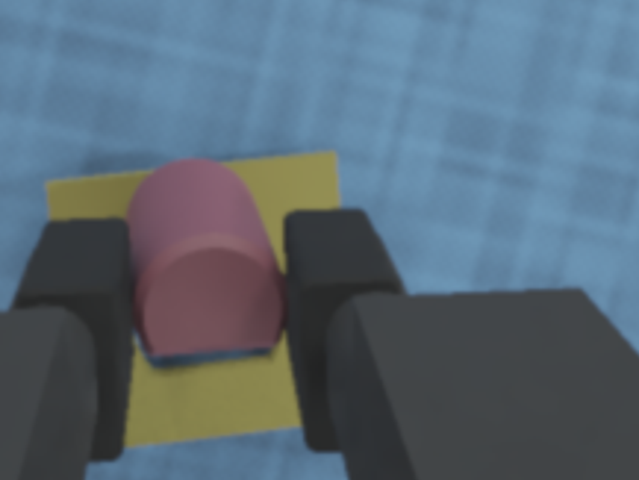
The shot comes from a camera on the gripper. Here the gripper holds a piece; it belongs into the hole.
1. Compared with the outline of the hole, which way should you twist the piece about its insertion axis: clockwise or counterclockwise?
Twist it counterclockwise.
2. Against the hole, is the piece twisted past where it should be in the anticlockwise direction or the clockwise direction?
clockwise
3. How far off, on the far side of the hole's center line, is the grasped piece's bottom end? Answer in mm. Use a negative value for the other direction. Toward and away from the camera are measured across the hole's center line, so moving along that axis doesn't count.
-14.9
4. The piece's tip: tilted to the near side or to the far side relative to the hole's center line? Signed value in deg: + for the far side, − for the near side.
-4
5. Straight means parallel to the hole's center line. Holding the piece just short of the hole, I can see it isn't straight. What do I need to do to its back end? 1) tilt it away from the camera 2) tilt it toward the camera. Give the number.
2
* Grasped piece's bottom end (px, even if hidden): (191, 219)
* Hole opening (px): (208, 322)
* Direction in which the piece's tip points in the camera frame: [-0.10, -0.14, 0.99]
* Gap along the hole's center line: 0.5 mm
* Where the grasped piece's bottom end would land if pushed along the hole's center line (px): (190, 218)
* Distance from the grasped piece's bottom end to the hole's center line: 14.9 mm
